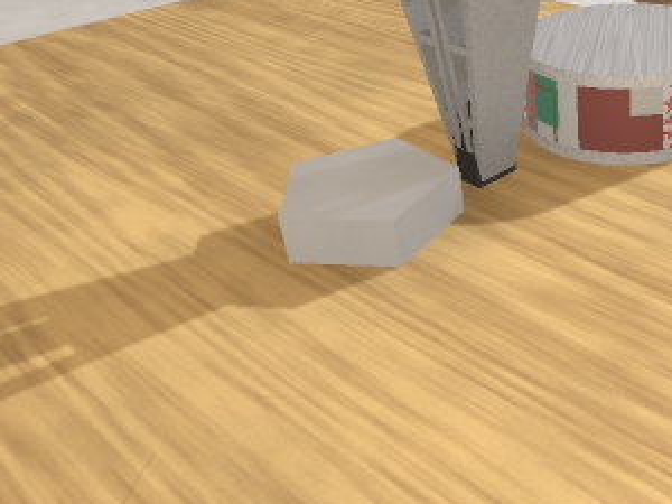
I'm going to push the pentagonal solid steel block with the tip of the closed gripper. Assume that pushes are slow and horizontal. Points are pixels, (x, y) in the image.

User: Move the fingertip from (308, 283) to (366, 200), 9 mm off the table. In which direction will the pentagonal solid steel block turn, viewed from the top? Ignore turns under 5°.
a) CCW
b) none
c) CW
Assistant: b
